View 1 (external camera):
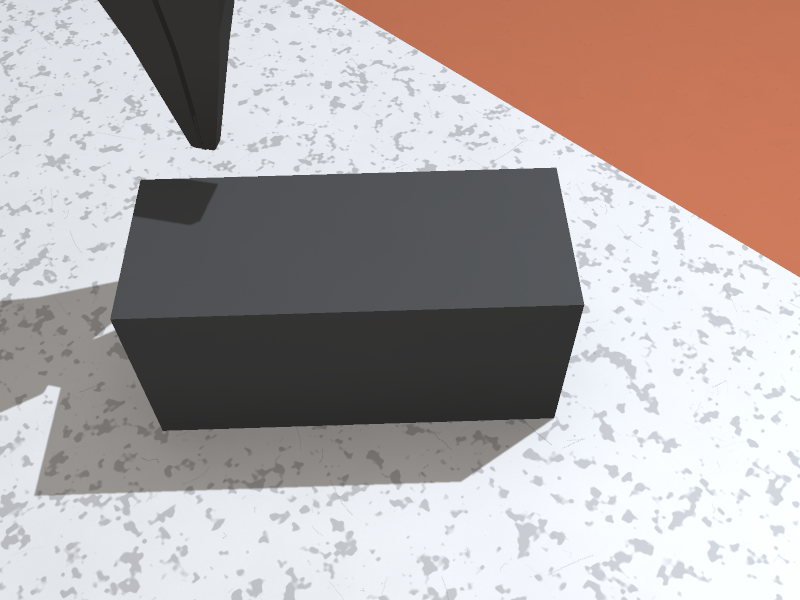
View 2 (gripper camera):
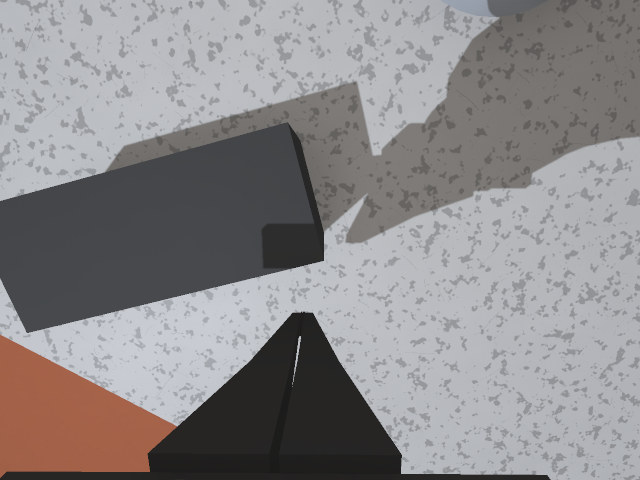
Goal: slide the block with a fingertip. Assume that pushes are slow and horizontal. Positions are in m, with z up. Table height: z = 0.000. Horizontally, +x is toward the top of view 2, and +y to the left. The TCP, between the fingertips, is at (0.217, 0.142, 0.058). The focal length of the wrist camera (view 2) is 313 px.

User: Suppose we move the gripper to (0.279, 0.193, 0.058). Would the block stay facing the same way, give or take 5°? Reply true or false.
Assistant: false
